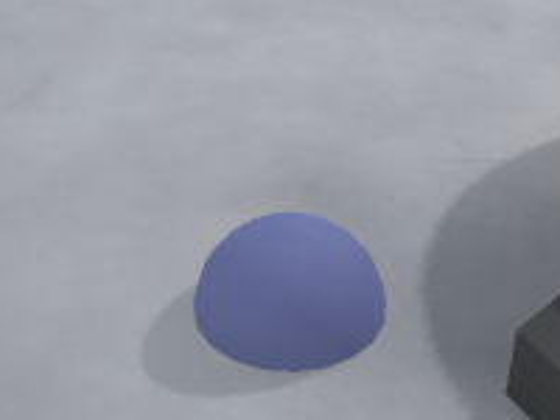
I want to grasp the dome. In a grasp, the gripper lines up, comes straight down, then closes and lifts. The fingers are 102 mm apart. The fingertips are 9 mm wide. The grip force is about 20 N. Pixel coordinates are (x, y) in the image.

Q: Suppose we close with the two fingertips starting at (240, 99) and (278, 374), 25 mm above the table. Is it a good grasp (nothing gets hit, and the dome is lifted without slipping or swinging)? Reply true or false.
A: false
